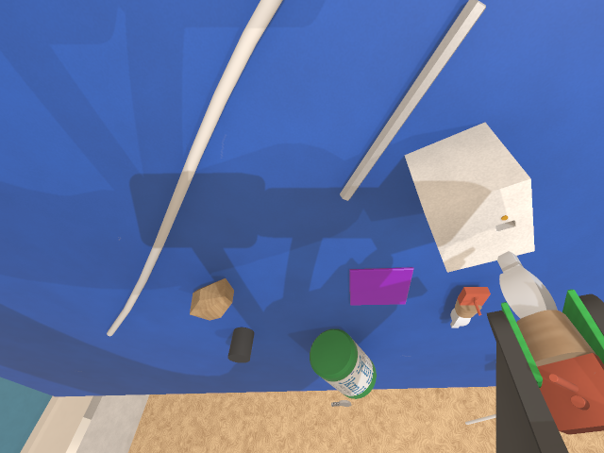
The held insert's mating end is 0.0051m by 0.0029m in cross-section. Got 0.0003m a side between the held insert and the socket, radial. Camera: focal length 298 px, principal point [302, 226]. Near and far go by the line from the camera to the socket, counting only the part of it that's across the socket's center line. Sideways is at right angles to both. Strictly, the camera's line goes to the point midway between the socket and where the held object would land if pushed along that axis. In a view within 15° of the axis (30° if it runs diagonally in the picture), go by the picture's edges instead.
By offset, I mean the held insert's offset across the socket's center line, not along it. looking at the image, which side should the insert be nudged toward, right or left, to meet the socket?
right
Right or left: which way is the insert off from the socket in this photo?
It's off to the left.
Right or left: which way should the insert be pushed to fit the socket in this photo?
It should be pushed to the right.
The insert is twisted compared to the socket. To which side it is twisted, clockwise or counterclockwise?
Counterclockwise
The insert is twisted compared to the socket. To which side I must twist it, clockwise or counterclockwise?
Clockwise
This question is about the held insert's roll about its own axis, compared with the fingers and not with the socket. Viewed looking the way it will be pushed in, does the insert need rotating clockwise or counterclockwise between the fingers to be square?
clockwise
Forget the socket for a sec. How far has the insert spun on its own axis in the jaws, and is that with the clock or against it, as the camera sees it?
24 degrees against the clock
